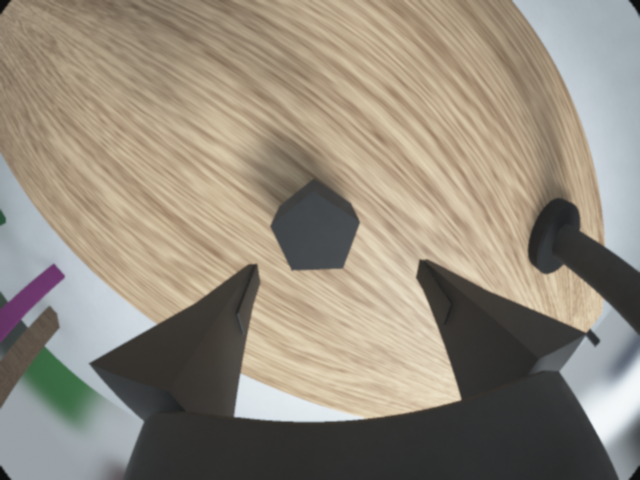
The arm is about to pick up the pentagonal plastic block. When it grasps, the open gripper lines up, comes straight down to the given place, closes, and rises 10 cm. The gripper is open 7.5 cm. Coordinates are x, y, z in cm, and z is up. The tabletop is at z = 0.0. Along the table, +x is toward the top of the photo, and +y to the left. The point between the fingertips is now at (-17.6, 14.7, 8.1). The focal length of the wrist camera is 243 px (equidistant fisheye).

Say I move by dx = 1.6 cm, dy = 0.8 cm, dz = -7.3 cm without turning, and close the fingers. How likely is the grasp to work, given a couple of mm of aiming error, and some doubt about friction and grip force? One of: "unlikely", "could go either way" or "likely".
likely

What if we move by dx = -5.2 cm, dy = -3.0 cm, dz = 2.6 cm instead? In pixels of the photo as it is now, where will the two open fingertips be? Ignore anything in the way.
(324, 385) and (456, 367)

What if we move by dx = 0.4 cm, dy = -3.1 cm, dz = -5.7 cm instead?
(322, 220) and (427, 219)

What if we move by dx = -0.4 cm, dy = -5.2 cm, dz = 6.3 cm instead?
(409, 401) and (564, 347)

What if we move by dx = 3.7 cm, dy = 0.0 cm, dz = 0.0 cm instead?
(249, 194) and (430, 193)

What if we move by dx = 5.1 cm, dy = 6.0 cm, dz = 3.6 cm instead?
(74, 196) and (267, 167)

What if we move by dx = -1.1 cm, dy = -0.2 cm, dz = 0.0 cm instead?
(266, 292) and (416, 287)

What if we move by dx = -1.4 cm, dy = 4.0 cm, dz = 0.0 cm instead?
(191, 292) and (334, 294)

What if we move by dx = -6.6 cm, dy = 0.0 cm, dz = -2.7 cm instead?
(279, 330) and (384, 327)
